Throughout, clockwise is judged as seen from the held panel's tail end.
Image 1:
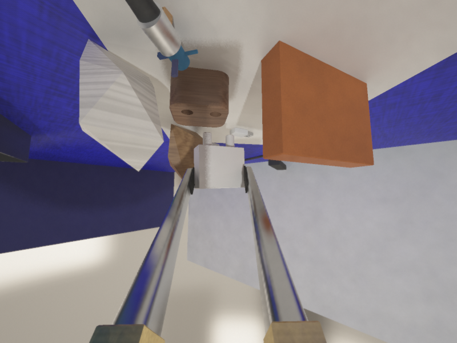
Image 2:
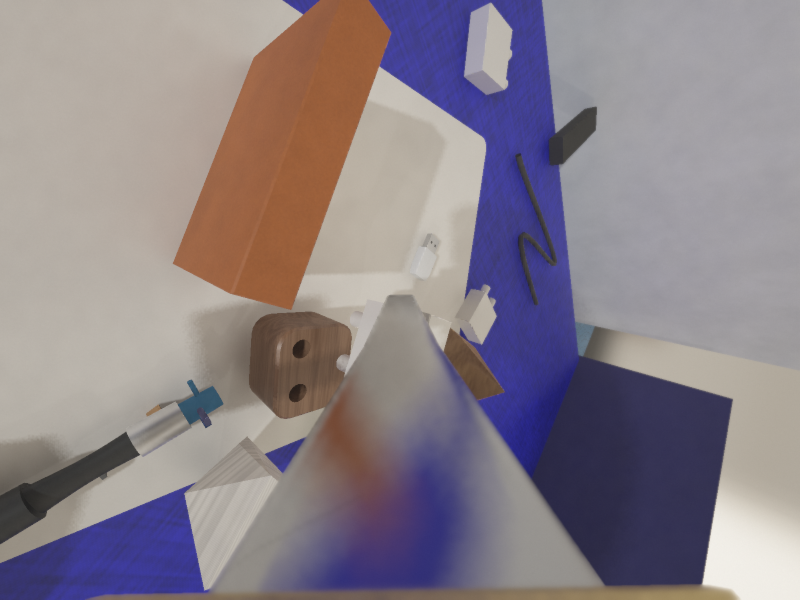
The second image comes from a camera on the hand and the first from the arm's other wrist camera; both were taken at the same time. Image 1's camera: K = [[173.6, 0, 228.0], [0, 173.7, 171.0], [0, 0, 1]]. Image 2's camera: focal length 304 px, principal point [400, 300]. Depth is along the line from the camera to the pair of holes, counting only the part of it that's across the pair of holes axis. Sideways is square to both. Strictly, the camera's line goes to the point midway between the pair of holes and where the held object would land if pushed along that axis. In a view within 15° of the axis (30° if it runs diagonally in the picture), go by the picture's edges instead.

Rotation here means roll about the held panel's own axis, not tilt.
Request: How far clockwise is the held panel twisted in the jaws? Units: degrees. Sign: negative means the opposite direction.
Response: 26.1
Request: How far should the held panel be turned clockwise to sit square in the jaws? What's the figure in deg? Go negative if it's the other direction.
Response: -26.1
